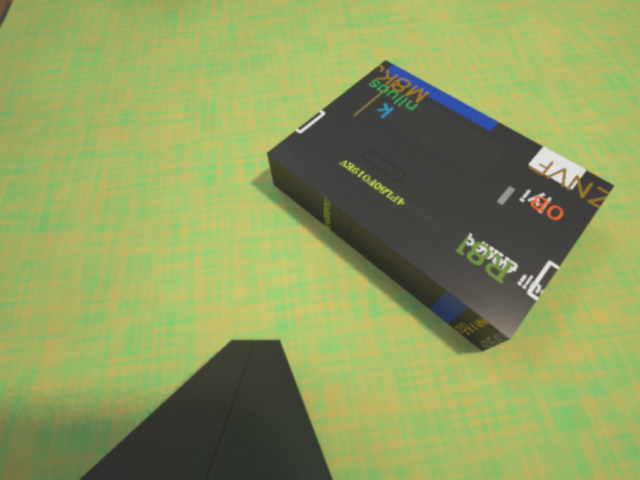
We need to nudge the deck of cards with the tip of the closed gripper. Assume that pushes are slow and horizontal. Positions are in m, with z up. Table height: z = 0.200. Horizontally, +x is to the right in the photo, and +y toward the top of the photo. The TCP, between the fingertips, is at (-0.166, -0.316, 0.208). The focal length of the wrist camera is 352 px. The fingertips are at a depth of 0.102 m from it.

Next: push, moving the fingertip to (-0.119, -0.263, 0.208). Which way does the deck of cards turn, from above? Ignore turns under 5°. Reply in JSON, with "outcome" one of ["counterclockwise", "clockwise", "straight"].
{"outcome": "straight"}

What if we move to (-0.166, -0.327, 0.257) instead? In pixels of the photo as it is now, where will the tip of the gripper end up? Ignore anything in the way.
(196, 386)

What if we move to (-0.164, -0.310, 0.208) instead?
(268, 338)
